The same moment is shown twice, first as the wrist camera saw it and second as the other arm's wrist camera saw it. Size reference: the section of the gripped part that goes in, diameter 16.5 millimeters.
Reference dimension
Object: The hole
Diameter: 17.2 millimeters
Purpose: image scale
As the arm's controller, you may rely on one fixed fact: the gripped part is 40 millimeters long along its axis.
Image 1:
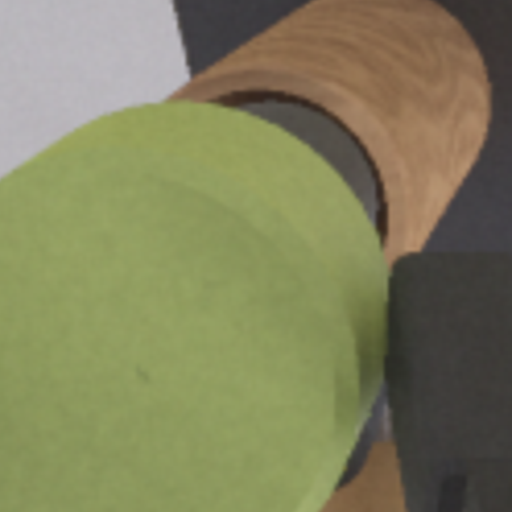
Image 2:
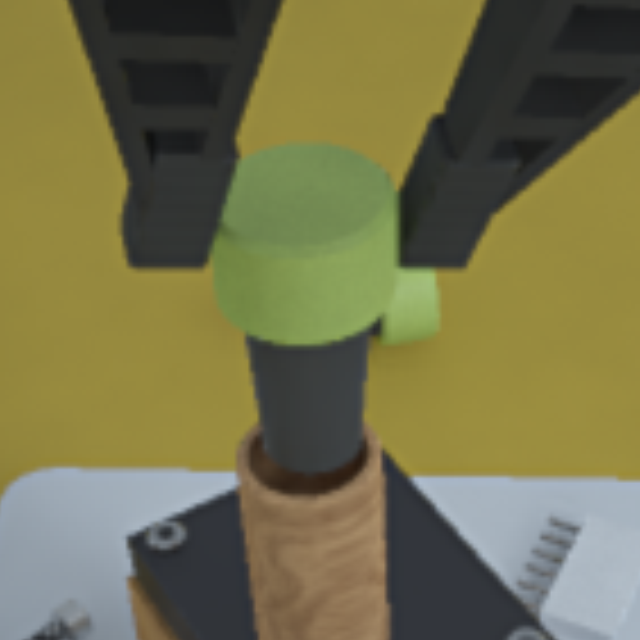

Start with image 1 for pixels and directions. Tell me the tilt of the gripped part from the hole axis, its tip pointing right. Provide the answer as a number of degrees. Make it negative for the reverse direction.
-1
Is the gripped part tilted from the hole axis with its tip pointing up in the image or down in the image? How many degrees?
0°
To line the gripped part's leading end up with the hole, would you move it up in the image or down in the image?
Down
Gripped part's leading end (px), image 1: (273, 204)
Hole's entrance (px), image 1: (262, 215)
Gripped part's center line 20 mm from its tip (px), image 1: (208, 280)
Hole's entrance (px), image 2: (307, 453)
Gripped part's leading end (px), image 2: (312, 438)
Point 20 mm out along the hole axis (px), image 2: (298, 340)
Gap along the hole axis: 1.4 mm
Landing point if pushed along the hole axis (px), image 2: (313, 446)
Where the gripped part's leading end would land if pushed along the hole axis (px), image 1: (278, 199)
